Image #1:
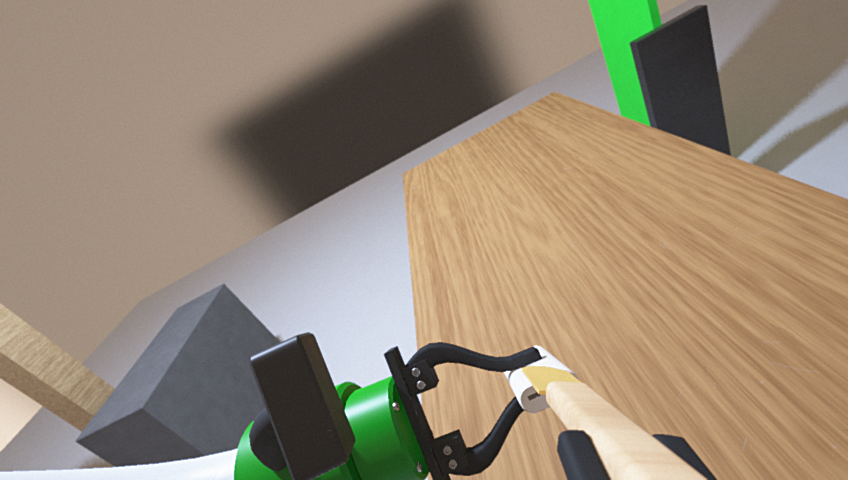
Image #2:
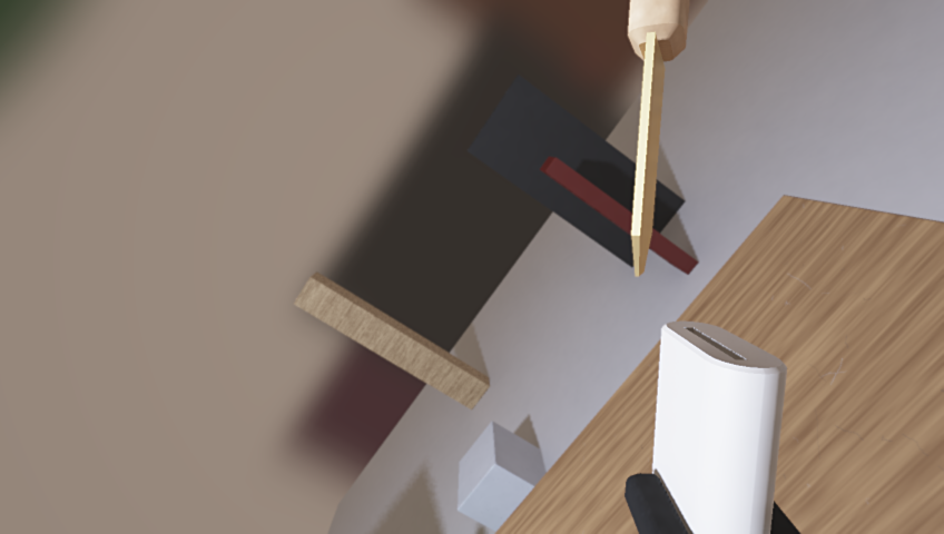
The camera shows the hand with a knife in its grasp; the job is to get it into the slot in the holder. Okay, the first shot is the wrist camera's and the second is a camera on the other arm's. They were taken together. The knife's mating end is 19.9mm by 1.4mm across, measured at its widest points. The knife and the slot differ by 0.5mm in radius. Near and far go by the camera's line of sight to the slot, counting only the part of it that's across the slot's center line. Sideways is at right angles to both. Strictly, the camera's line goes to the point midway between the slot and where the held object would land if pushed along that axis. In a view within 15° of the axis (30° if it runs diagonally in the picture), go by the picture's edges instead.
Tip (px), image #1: (539, 366)
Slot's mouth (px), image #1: (547, 390)
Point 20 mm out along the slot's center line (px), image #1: (557, 402)
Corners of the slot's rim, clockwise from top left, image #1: (527, 396), (565, 379), (567, 383), (529, 400)
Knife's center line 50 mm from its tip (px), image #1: (573, 400)
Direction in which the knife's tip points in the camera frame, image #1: [0.04, 0.10, 0.99]
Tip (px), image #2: (639, 274)
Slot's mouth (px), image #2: (712, 341)
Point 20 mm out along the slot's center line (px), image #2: (720, 242)
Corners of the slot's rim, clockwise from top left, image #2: (683, 327), (693, 327), (747, 359), (735, 359)
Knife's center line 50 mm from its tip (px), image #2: (660, 9)
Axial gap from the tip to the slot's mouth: 13.6 mm
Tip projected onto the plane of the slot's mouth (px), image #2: (635, 340)
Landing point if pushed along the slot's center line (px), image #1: (534, 360)

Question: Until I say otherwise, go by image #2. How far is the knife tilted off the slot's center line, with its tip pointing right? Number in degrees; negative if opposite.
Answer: -1

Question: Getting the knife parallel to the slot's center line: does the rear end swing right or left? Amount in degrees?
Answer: Left, 1°

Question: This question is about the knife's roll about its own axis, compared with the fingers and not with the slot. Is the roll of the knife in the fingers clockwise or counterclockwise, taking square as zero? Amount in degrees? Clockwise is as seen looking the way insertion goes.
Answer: 0°

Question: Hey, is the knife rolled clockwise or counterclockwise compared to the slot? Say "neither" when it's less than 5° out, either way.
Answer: Clockwise

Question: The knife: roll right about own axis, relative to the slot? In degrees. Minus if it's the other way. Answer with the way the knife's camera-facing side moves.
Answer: -26

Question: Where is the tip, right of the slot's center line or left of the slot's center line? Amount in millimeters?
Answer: Left, 14.0 mm

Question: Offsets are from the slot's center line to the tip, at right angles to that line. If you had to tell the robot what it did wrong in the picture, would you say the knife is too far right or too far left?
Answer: I'd say it's too far left.
